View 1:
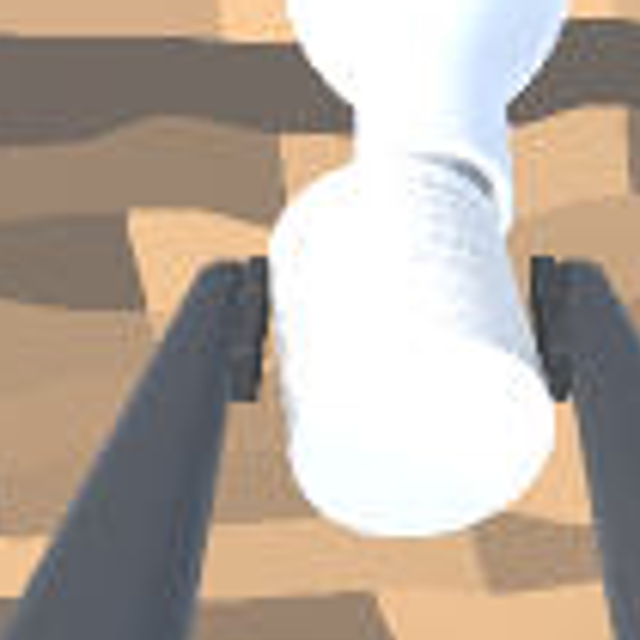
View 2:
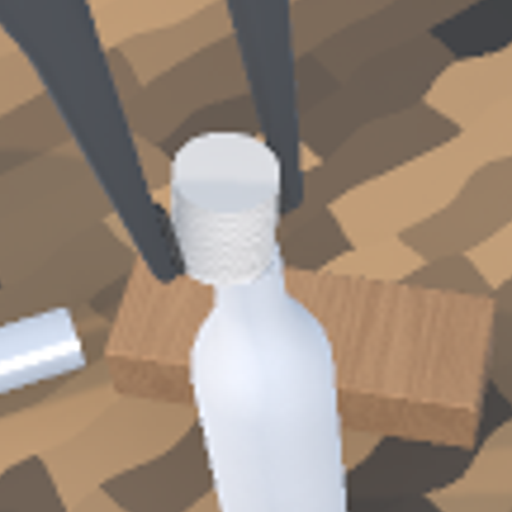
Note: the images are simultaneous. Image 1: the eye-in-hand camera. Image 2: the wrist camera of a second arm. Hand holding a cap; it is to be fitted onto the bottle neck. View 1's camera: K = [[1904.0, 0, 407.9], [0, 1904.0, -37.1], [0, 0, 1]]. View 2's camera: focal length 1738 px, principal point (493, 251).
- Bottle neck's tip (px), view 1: (434, 208)
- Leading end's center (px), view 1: (384, 252)
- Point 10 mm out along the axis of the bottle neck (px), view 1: (436, 286)
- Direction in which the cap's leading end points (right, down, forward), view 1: [-0.14, -0.49, 0.86]
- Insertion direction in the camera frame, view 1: [-0.01, -0.48, 0.88]
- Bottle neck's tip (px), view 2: (244, 254)
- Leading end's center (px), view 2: (223, 246)
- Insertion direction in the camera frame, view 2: [-0.03, 0.57, 0.82]
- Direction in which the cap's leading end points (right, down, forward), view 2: [-0.15, 0.62, 0.77]
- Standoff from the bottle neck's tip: 6 mm
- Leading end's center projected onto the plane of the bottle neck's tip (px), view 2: (226, 264)
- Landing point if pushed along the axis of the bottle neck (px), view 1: (385, 208)
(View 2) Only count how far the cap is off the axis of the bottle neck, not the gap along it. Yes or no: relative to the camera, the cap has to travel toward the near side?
No
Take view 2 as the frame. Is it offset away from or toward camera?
Toward
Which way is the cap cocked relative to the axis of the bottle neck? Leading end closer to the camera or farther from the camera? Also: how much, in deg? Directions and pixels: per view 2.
2° closer
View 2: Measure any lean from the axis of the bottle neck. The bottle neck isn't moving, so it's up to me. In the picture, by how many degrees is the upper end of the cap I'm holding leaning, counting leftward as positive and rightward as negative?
-8°
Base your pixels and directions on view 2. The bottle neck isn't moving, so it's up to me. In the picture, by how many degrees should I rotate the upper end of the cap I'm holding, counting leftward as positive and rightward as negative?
8°
